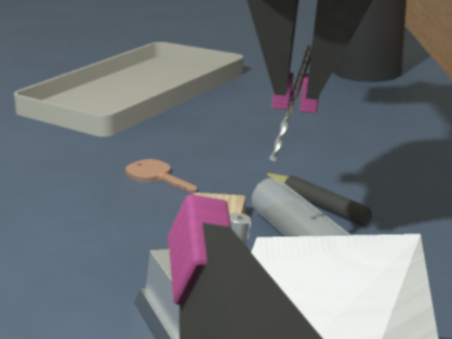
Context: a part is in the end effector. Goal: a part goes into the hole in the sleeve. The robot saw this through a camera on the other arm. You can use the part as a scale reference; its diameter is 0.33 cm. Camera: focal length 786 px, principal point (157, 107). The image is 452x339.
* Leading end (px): (272, 160)
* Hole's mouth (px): (239, 217)
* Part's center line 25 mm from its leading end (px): (289, 109)
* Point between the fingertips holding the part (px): (294, 107)
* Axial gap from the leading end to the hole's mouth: 18 mm
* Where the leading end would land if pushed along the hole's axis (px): (266, 196)

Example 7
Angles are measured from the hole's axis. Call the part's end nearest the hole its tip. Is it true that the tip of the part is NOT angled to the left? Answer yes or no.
no

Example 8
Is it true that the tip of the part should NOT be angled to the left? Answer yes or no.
yes

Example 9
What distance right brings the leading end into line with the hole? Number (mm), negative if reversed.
-11

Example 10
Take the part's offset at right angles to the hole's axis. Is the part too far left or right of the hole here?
right

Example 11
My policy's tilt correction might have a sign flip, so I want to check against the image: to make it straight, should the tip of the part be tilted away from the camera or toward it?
The tip should be tilted away from the camera.

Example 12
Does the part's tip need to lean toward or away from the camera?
It needs to lean away from the camera.

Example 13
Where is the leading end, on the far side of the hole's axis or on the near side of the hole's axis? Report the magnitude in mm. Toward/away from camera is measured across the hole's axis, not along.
30 mm to the far side
